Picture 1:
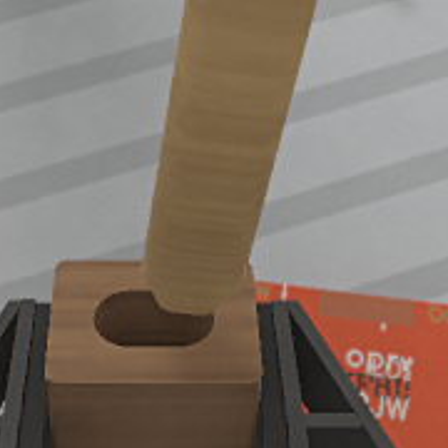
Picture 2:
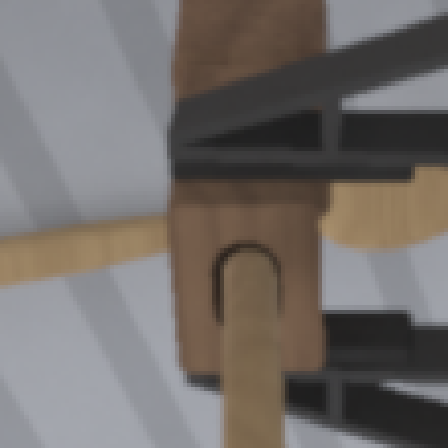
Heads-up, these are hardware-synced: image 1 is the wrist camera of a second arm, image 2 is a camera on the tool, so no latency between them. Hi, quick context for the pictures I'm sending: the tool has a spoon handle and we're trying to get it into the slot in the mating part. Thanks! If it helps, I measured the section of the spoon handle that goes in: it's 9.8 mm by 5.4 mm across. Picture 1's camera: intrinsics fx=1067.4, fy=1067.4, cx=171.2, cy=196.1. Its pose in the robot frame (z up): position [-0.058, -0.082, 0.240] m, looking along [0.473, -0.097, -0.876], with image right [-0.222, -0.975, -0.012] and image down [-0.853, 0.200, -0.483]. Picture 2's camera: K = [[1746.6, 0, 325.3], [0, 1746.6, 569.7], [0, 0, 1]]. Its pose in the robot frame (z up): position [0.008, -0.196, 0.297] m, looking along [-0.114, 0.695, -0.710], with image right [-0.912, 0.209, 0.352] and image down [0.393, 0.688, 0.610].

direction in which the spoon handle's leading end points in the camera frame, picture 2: [-0.05, -0.54, 0.84]
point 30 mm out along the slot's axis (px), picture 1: (154, 65)
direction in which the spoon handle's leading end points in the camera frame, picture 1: [-0.13, 0.72, 0.68]

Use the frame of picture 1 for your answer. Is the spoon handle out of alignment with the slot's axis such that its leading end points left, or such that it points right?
left

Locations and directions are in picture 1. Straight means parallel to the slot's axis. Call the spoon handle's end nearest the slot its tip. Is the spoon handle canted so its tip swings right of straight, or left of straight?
Left
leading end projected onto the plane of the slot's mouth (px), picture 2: (249, 265)
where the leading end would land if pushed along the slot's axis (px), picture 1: (185, 321)
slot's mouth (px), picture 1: (153, 318)

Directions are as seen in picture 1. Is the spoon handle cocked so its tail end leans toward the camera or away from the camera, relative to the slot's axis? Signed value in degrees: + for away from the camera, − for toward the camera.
-2

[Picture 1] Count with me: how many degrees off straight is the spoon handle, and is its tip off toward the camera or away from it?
2 degrees, away from the camera.
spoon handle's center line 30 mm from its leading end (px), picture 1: (240, 48)
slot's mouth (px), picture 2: (247, 291)
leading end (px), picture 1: (186, 300)
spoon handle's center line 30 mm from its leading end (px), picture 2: (252, 410)

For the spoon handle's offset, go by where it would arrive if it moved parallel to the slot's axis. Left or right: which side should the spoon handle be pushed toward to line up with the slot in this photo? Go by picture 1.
left
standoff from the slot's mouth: 2.9 mm
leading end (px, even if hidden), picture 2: (249, 279)

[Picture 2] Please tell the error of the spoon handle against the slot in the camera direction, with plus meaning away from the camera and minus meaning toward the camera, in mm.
-3.2 mm

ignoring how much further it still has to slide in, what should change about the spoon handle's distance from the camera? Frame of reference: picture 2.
make it farther
